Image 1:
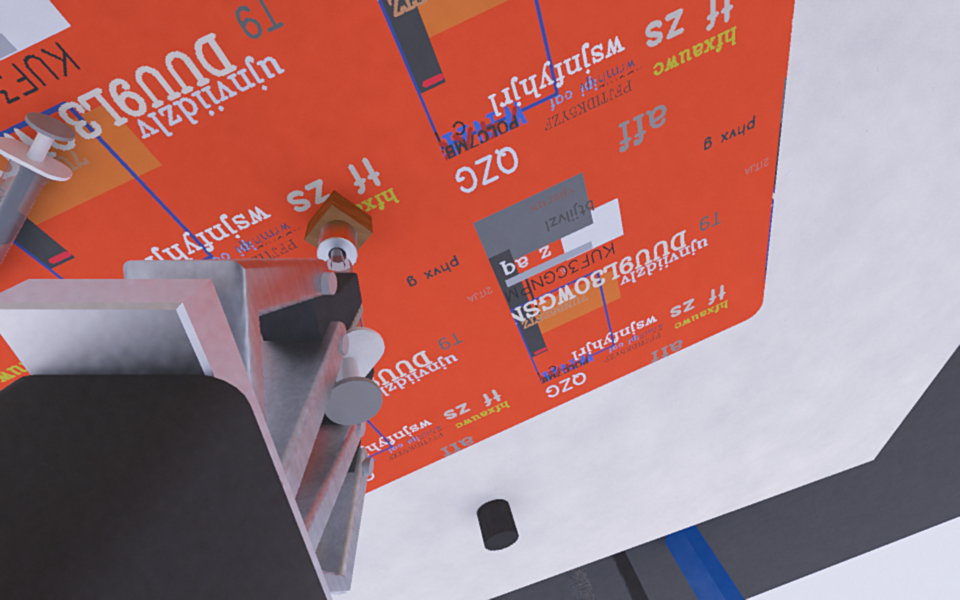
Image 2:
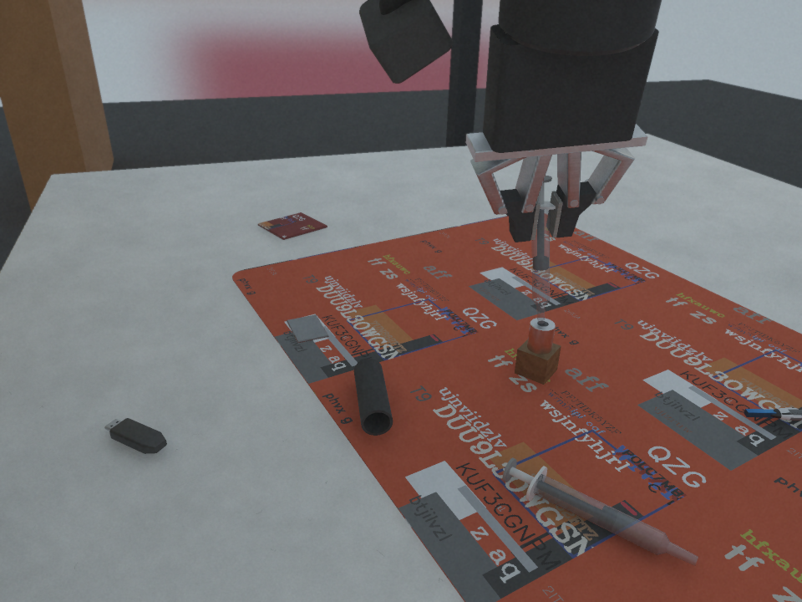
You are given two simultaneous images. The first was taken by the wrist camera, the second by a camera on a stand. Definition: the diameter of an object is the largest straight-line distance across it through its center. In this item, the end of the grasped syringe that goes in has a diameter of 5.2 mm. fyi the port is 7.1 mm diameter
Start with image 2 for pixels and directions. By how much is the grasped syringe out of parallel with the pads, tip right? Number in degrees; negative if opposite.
1.2
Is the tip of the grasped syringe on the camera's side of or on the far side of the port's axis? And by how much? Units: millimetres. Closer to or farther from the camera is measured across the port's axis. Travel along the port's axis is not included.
Camera's side, 0.6 mm
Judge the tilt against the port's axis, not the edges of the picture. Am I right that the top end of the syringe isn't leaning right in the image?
Yes
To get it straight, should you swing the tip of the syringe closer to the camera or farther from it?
farther
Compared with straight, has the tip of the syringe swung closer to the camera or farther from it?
closer
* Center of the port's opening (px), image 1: (337, 255)
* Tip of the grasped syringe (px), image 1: (336, 253)
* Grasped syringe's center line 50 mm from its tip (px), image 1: (343, 313)
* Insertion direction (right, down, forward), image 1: [-0.24, -0.56, 0.79]
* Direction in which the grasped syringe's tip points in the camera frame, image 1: [-0.33, -0.46, 0.82]
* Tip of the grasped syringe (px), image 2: (540, 322)
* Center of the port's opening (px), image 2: (542, 323)
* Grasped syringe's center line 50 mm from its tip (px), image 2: (540, 246)
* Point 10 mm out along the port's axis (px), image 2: (544, 309)
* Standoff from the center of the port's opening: 1.2 mm
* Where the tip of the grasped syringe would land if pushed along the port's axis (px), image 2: (540, 323)
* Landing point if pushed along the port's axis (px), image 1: (336, 252)
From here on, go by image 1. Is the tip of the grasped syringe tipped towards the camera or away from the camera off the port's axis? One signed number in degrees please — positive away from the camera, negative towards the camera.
6.7
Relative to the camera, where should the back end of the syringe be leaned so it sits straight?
Away from the camera
